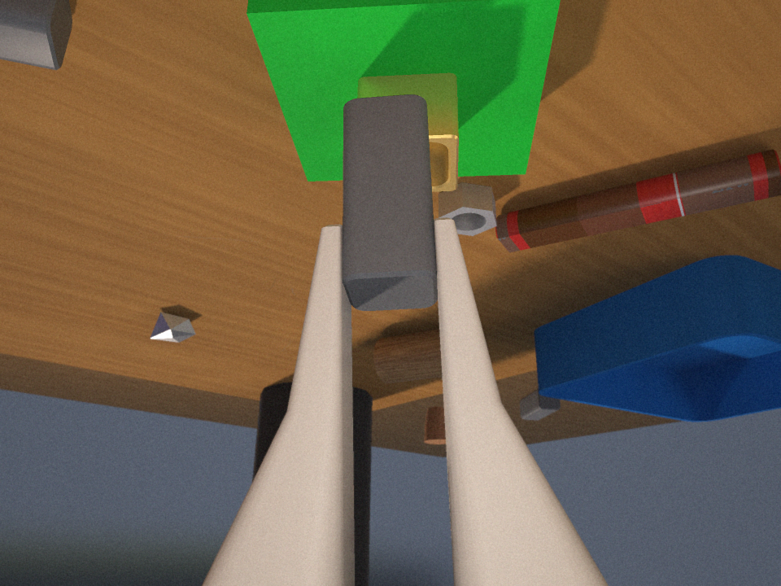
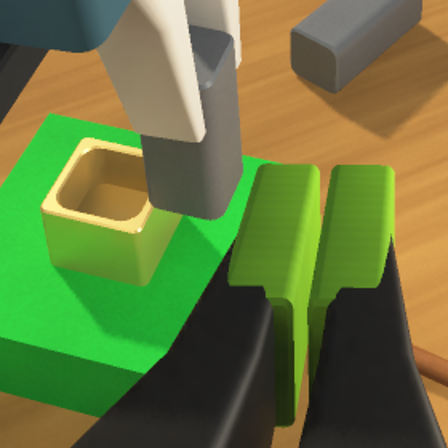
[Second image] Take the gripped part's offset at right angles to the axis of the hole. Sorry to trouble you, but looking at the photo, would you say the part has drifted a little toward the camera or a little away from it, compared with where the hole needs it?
toward
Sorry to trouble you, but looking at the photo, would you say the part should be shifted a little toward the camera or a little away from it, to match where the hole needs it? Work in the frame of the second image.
away
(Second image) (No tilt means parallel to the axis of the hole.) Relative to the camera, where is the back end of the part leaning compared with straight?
Toward the camera
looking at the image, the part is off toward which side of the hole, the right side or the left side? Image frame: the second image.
the right side
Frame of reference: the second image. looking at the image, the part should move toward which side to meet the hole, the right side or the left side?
the left side
